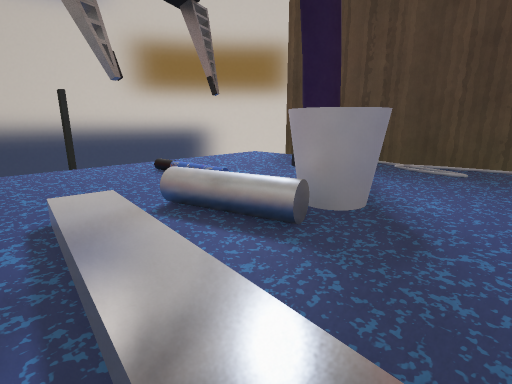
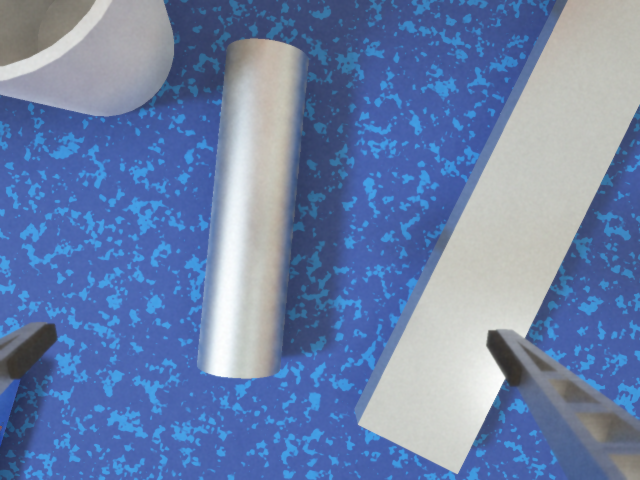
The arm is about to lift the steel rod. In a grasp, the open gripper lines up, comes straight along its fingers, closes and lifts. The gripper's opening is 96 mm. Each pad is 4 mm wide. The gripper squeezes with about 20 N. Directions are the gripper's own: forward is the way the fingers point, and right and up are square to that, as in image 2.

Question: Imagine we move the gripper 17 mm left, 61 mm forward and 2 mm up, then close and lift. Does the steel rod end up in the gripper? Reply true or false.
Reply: false
